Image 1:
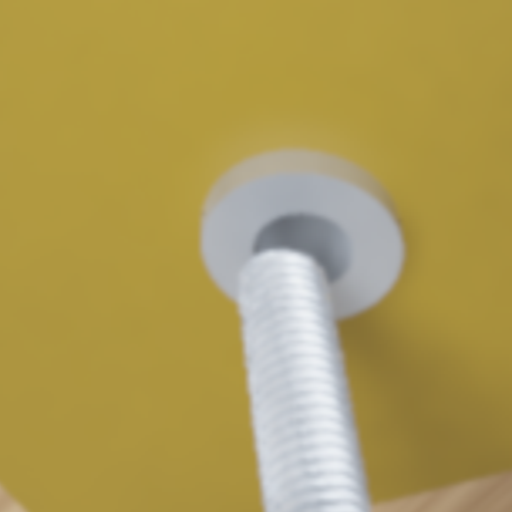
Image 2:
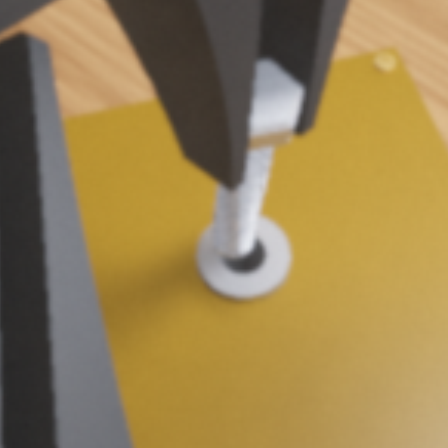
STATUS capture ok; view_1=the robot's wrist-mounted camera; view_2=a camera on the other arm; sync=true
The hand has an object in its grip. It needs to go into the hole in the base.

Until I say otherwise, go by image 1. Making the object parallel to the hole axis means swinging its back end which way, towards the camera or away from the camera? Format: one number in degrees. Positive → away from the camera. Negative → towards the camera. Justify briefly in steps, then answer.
If it were straight, the object would be seen about 43° from end-on
It's seen about 38° from end-on
Its back end leans 43 - 38 = 5° towards the camera, so its tip points away from the camera
=> 5

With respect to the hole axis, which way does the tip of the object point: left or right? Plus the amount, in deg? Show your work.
Tip at (282, 283)
30 mm back along its center line: (312, 471)
If it were straight, that would be at (286, 490)
The difference has a component of 25.8 px right
At about 10.31 px/mm, that's 25.8 / 10.31 = 2.5 mm
Its back end leans asin(2.5 / 30) = 5° that way, so its tip points left
=> 5° left

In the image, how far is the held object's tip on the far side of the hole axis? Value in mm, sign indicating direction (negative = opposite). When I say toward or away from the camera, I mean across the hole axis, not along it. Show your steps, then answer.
Image 1: tip at (282, 283), hole at (304, 251)
Image 2: tip at (231, 239), hole at (243, 253)
Let g be the gap along the axis, d the offset away from image 1's camera, and s the offset to the right in image 1
s ≈ -2.4 mm
In image 1 it looks 3.6 mm out along the axis: 0.66 g + 0.75 d + 0.01 s = 3.6
In image 2 it looks -2.8 mm across the axis (right is positive): -1.0 d - 0.1 s = -2.8
Solving: g = 2.0 mm, d = 3.0 mm
=> 3.0
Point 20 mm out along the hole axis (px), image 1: (308, 382)
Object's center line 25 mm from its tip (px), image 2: (240, 190)
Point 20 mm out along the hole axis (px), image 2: (243, 208)
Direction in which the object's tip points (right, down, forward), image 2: [-0.05, 0.59, 0.81]
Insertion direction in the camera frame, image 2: [0.03, 0.66, 0.75]
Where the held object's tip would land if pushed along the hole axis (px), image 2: (231, 243)
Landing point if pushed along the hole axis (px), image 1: (282, 271)
